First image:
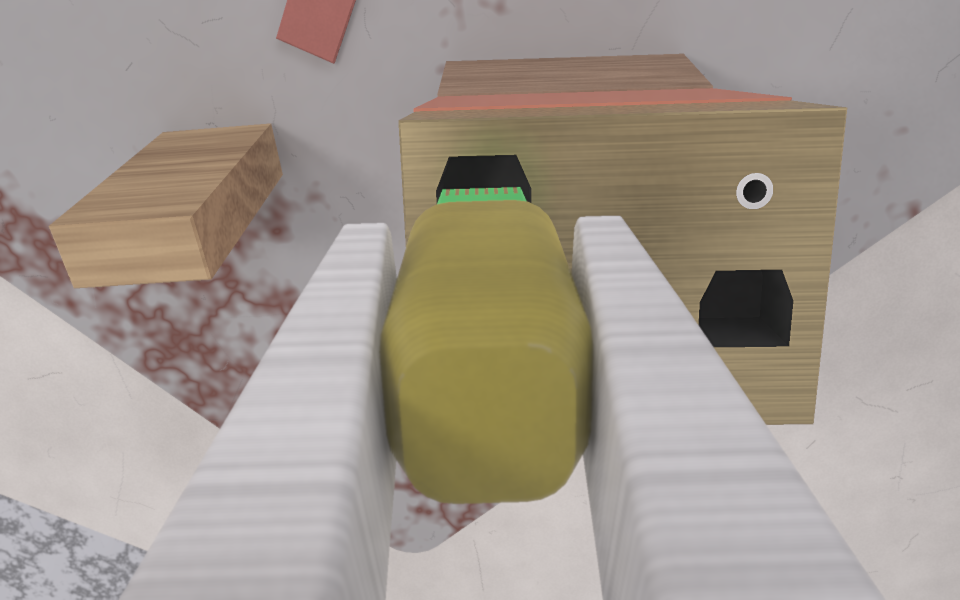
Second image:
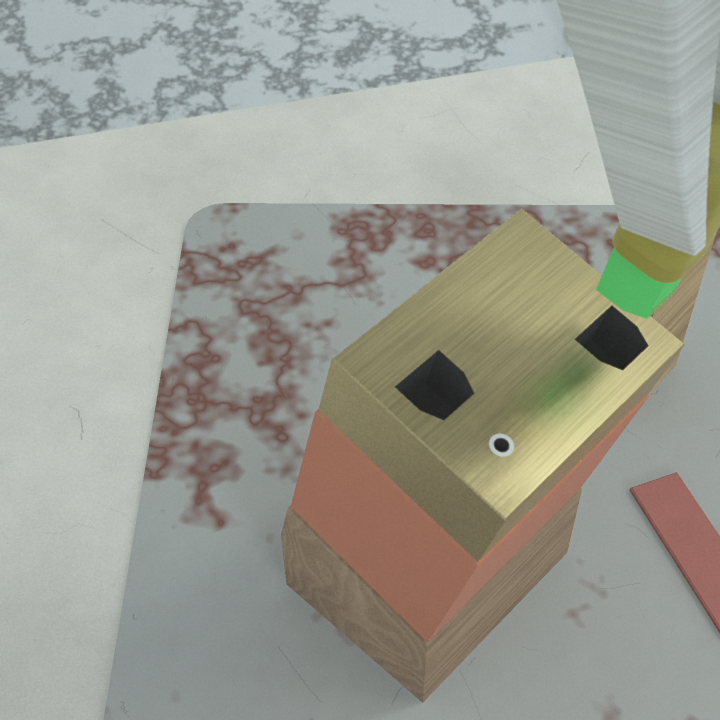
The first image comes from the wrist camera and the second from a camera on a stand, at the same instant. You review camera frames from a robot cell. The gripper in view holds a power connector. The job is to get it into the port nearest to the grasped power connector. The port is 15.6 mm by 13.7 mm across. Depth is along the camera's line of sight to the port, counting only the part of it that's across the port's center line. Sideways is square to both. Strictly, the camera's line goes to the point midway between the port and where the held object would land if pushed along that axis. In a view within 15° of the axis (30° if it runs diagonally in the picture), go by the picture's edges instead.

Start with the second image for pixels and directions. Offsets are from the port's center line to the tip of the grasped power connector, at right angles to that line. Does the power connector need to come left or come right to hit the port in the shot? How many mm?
Right, 1.8 mm
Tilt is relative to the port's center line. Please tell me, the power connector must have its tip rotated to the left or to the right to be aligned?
To the left.
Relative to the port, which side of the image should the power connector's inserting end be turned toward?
Left
